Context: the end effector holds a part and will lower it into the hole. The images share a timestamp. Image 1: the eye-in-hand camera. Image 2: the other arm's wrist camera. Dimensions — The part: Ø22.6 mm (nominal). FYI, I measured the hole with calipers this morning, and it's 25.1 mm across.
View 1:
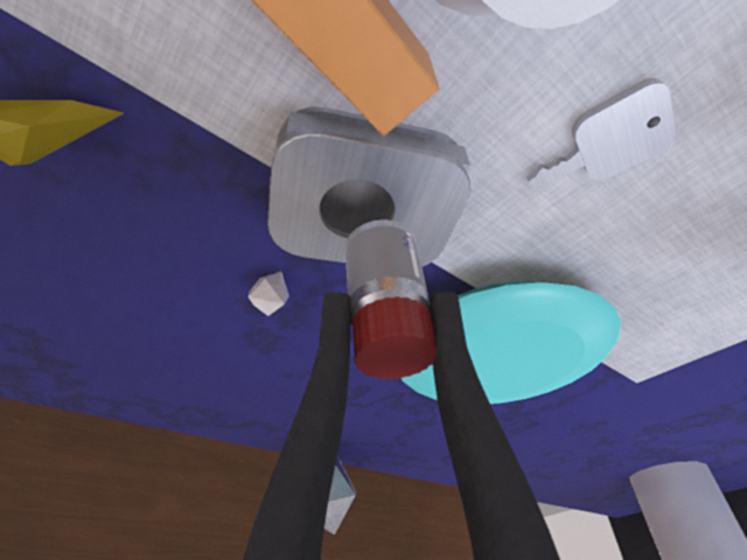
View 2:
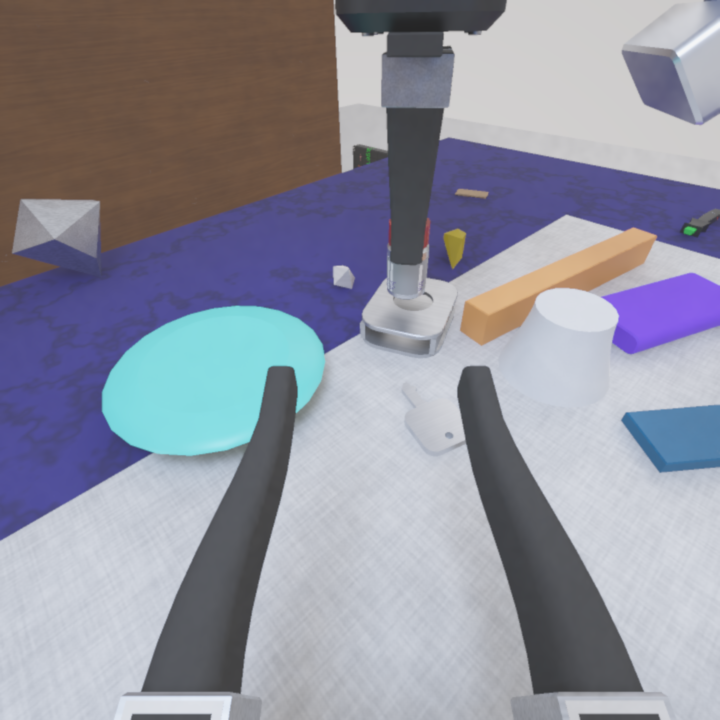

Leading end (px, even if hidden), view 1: [380, 242]
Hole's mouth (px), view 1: [357, 211]
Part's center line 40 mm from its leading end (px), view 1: [394, 348]
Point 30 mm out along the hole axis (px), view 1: [358, 279]
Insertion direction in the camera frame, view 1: [-0.04, -0.76, 0.65]
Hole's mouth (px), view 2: [413, 299]
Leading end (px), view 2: [405, 290]
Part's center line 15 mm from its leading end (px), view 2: [406, 268]
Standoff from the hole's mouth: 10.4 mm
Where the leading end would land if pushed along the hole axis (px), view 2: [404, 305]
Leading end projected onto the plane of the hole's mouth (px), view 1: [378, 221]

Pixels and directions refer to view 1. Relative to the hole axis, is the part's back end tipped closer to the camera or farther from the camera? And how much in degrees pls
0°

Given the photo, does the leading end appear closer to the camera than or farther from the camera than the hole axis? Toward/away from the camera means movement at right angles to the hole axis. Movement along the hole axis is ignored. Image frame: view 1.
Farther

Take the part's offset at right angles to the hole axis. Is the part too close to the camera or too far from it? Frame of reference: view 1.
Too far
